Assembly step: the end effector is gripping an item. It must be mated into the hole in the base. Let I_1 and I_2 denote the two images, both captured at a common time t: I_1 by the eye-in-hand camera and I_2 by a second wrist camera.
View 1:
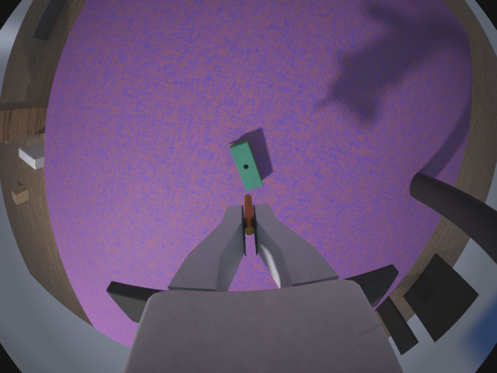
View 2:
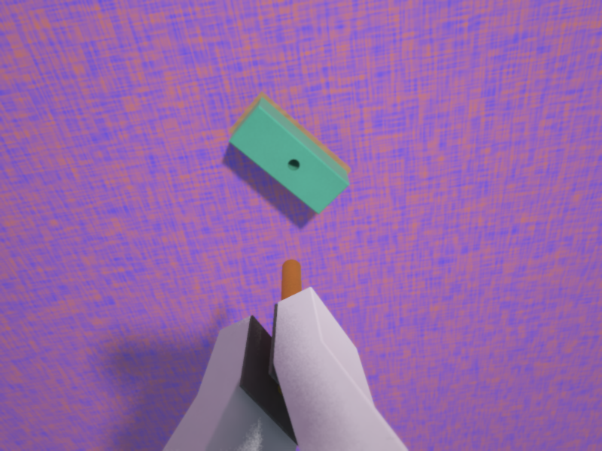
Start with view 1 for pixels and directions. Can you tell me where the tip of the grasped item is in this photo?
(247, 197)
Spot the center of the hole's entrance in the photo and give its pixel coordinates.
(246, 166)
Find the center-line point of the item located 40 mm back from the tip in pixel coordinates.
(249, 226)
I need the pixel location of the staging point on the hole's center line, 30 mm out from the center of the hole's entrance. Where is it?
(246, 174)
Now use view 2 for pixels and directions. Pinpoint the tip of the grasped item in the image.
(291, 267)
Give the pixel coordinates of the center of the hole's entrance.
(293, 164)
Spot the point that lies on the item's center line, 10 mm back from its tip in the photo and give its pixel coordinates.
(291, 287)
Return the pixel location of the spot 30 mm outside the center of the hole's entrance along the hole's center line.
(292, 189)
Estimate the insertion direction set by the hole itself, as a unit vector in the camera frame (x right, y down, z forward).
[0.00, -0.48, 0.88]
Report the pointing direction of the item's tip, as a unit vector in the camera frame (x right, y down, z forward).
[-0.02, -0.49, 0.87]
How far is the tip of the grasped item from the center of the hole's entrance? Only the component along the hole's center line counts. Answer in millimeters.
89.2 mm
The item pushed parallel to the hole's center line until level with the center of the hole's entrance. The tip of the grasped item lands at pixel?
(295, 165)
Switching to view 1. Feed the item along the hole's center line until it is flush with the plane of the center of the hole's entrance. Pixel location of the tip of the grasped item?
(245, 166)
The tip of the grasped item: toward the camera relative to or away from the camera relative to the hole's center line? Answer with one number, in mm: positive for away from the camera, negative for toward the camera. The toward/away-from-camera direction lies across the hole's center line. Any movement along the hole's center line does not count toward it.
-0.4
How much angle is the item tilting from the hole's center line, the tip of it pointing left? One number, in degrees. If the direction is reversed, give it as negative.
-1
